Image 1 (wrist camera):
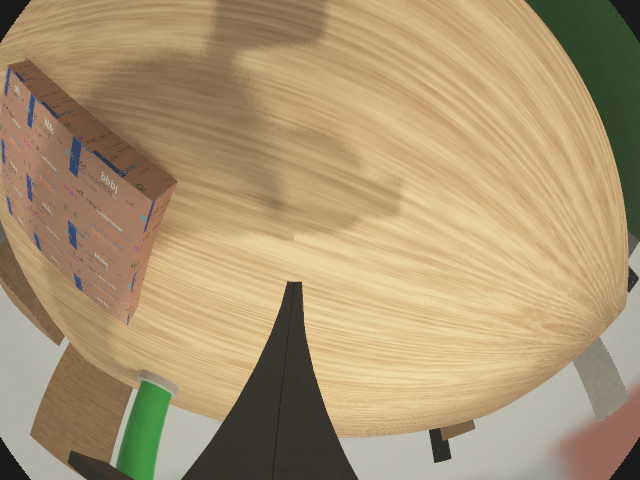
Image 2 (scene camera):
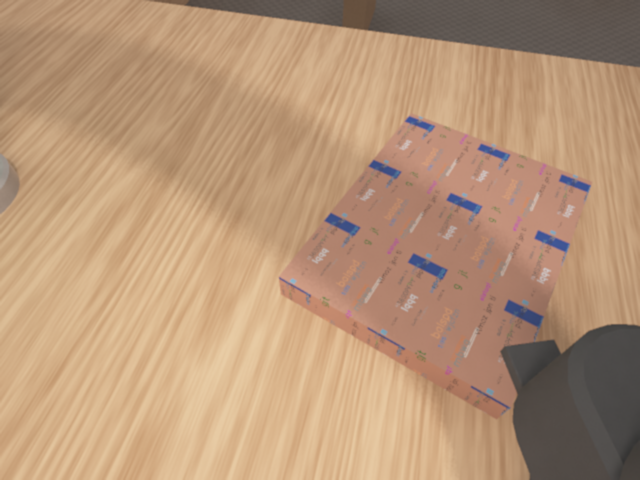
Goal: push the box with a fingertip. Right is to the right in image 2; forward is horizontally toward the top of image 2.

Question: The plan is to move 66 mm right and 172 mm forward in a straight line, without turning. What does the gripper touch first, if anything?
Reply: Nothing
